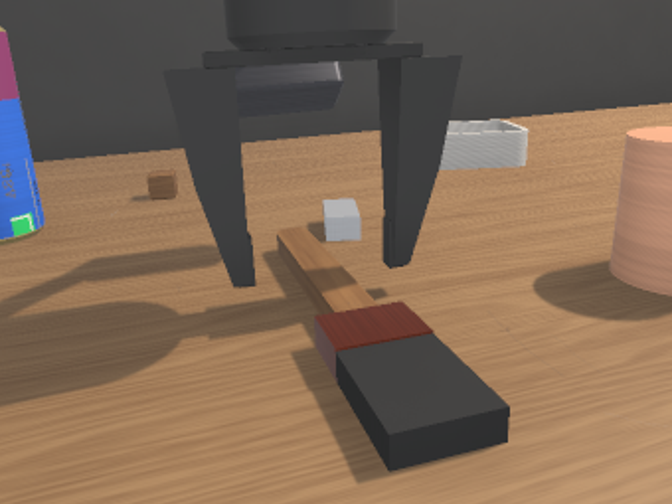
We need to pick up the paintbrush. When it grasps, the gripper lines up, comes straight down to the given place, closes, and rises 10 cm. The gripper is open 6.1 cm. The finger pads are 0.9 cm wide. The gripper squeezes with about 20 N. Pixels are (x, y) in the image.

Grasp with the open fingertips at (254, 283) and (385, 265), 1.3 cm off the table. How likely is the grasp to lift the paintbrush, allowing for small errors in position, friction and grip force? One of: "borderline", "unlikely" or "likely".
borderline
